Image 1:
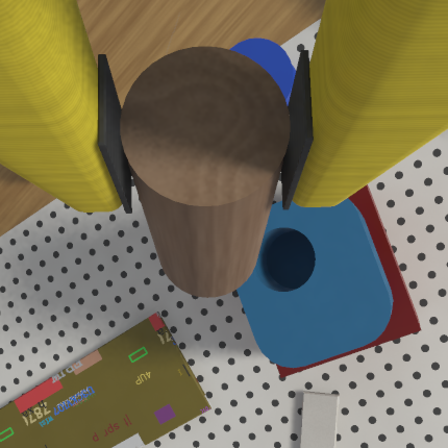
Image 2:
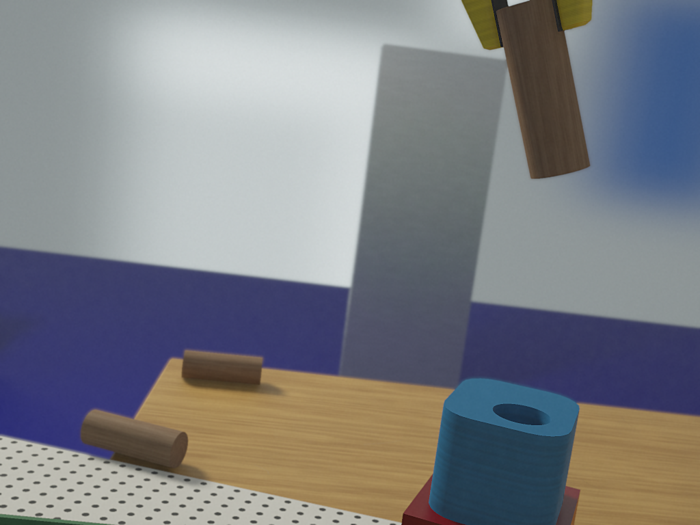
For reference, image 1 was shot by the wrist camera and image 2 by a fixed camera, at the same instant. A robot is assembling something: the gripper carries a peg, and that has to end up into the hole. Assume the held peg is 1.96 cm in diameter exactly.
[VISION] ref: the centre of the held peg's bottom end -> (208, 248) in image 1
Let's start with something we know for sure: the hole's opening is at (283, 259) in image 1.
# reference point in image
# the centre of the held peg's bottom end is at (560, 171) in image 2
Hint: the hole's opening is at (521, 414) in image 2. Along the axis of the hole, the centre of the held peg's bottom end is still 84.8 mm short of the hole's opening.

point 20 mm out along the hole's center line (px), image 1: (271, 259)
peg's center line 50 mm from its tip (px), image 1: (205, 143)
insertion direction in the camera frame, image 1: [0.26, -0.07, 0.96]
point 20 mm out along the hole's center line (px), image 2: (531, 359)
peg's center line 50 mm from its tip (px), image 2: (529, 19)
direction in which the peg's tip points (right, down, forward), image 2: [0.24, 0.96, 0.17]
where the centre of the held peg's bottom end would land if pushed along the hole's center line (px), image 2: (519, 415)
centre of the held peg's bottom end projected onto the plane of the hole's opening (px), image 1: (283, 253)
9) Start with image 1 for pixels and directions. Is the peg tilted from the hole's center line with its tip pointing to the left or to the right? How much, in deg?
left, 15°
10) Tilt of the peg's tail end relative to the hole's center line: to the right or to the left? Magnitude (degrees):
right, 15°
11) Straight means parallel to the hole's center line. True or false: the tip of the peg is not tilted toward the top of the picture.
True
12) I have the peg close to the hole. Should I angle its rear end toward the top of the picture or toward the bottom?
Bottom
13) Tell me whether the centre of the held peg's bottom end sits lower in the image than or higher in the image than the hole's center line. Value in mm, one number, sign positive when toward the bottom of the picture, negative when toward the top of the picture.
-1.8
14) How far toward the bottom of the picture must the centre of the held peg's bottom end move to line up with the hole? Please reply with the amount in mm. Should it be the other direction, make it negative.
1.8
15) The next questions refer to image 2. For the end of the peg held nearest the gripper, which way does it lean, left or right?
left
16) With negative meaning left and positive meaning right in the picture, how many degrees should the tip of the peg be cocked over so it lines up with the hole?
-20°
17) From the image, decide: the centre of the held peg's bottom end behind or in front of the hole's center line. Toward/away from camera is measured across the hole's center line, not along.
in front
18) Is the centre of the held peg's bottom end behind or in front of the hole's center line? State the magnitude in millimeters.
in front, 1.7 mm
